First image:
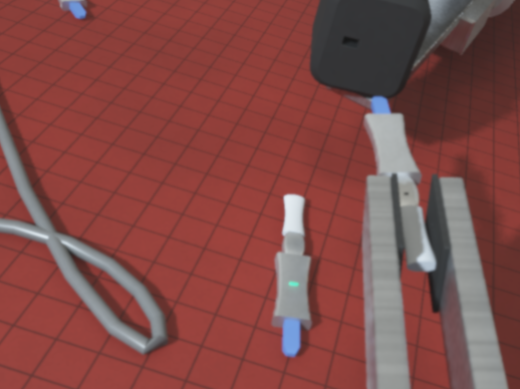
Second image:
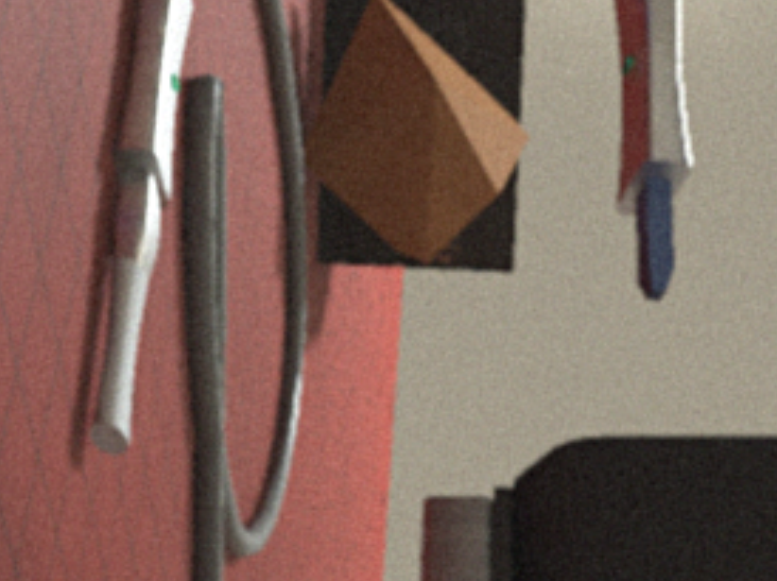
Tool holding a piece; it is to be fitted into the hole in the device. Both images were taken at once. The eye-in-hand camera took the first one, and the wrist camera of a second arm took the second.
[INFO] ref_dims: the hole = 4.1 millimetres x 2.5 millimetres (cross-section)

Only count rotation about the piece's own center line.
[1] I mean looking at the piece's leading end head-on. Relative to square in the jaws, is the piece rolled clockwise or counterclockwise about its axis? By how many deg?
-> counterclockwise, 3°
